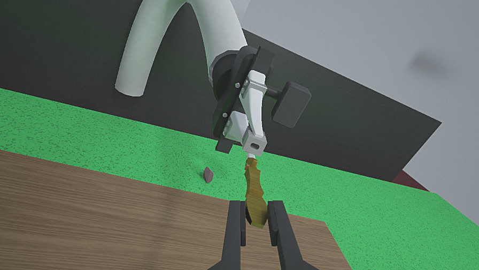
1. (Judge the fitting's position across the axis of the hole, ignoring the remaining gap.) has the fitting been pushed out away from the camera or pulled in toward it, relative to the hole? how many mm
pushed out away from the camera, 7.2 mm
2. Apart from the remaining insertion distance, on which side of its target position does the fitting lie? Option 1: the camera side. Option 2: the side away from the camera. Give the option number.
2
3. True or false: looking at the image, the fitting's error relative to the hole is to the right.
False
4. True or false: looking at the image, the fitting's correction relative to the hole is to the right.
True
